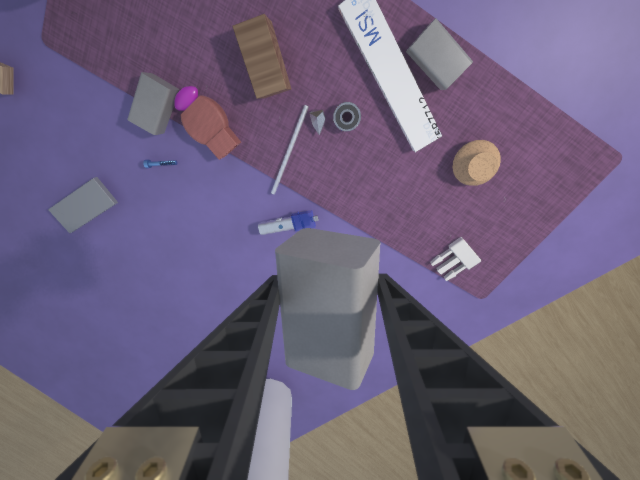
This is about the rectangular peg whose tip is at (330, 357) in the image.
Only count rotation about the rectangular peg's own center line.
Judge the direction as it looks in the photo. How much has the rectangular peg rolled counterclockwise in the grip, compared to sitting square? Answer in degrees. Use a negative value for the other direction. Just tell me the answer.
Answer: -24

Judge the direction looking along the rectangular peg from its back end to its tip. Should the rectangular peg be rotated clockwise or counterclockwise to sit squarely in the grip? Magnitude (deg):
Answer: Counterclockwise, 24°

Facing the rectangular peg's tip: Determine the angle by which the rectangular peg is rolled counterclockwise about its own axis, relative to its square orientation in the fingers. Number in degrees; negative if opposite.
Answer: 24

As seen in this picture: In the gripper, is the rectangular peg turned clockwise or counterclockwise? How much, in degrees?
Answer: Clockwise, 24°
